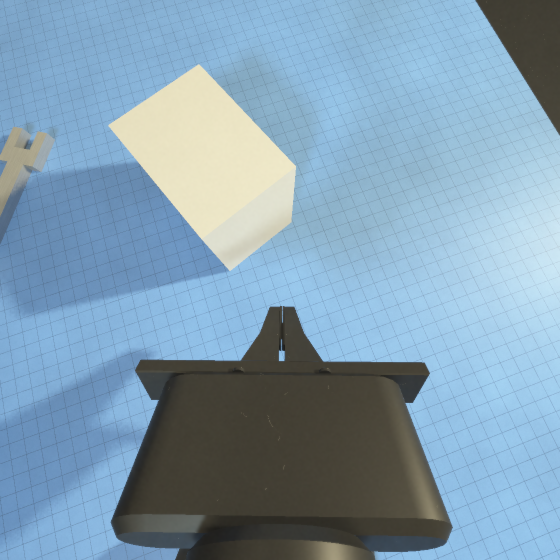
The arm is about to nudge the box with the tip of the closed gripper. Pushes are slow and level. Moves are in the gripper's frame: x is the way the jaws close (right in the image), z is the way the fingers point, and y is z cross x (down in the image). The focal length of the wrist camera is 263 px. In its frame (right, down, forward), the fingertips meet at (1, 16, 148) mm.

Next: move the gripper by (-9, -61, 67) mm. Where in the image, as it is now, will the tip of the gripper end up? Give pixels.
(269, 163)

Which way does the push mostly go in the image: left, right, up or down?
up

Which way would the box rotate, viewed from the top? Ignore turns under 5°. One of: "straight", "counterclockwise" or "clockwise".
counterclockwise

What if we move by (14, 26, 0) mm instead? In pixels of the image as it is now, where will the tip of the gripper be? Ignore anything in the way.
(304, 339)

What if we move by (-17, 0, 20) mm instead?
(254, 286)

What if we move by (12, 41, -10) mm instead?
(300, 367)

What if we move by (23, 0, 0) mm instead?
(323, 309)

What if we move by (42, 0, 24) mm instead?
(349, 283)

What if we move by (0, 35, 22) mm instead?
(282, 323)

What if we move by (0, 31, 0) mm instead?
(281, 344)
